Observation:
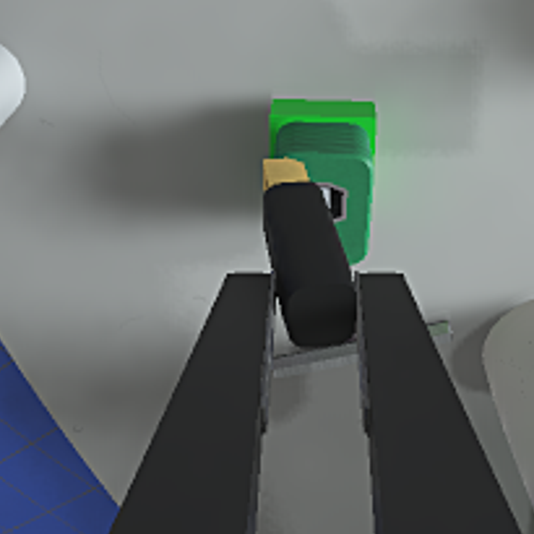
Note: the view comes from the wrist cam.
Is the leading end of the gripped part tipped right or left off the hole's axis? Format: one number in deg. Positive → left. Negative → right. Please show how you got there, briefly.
Leading end at (283, 177)
30 mm back along its center line: (310, 272)
If it were straight, that would be at (275, 270)
The difference has a component of 34.3 px right
At about 6.8 px/mm, that's 34.3 / 6.8 = 5.0 mm
Its rear end leans asin(5.0 / 30) = 10° that way, so its leading end points left
Answer: +10
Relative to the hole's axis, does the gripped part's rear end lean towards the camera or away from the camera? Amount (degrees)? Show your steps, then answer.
Leading end at (283, 177)
30 mm back along its center line: (310, 272)
If it were straight, that would be at (275, 270)
The difference has a component of 2.3 px away from the camera
At about 5.44 px/mm, that's 2.3 / 5.44 = 0.4 mm
Its rear end leans asin(0.4 / 30) = 1° that way, so its leading end points towards the camera
Answer: away, 1°
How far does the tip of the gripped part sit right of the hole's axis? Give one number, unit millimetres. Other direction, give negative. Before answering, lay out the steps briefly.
Leading end at (283, 177), hole at (323, 203)
Gap along the axis ≈ 10.5 mm
Pushed straight in, it lands at (285, 151)
Its miss has a component of 39.8 px left
Scale that way ≈ 5.09 px/mm
Offset = 39.8 / 5.09 = 7.8 mm
Answer: -7.8
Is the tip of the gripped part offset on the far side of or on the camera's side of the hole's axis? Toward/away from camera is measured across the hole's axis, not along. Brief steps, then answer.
Leading end at (283, 177), hole at (323, 203)
Gap along the axis ≈ 10.5 mm
Pushed straight in, it lands at (285, 151)
Its miss has a component of 51.2 px towards the camera
Scale that way ≈ 4.45 px/mm
Offset = 51.2 / 4.45 = 11.5 mm
Answer: camera's side
